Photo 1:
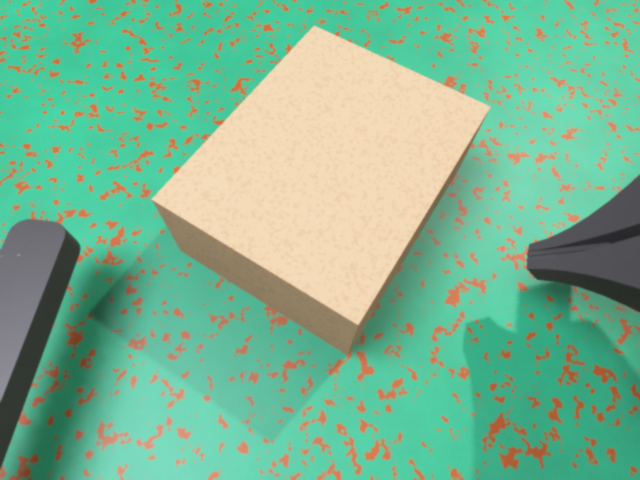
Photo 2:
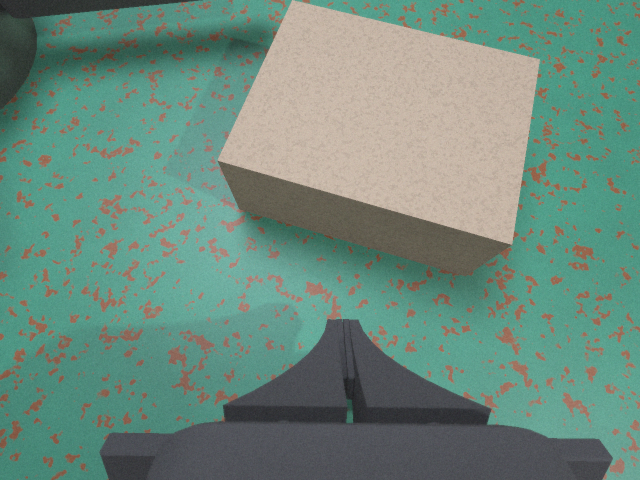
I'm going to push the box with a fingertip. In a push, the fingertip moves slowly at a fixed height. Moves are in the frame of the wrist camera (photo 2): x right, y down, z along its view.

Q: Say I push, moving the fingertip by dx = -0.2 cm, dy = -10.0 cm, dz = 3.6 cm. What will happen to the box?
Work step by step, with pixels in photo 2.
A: The push goes from [342, 328] to [334, 105].
In photo 2, it goes mostly up.
The center of mass is at [379, 139]. Projected to the push's height, it's at [381, 130].
The push's line passes left of the center of mass.
Pushing up, left of the center of mass, turns it clockwise.
Answer: It slides, and turns clockwise by about 30° (seen from above).

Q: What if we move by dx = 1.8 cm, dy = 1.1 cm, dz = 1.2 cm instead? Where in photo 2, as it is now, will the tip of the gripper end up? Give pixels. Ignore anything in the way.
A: [384, 347]
